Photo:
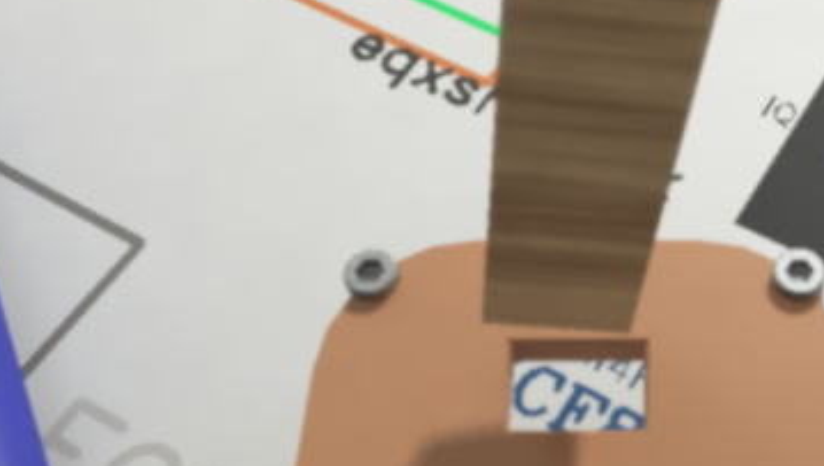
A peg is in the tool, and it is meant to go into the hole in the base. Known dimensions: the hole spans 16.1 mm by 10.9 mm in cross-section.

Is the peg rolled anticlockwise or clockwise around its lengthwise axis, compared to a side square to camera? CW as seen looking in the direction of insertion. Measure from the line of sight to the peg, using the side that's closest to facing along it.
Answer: anticlockwise
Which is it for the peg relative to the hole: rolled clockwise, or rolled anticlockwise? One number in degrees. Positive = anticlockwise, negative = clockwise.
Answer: 0
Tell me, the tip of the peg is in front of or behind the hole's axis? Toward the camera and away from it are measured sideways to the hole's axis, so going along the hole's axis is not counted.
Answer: behind
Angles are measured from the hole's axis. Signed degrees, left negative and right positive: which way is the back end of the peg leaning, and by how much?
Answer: +9°
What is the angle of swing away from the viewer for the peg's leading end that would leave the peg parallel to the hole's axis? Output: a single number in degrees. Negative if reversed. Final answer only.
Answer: -3
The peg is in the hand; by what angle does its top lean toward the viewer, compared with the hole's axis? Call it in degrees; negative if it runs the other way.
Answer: +3
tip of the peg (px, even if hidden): (558, 288)
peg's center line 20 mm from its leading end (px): (573, 192)
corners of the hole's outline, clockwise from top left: (509, 342), (645, 342), (643, 428), (502, 428)
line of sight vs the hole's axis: 25°
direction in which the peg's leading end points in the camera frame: [-0.17, 0.53, 0.83]
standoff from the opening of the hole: 14 mm
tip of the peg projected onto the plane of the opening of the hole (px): (568, 343)
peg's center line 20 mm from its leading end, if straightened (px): (539, 190)
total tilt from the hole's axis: 10°
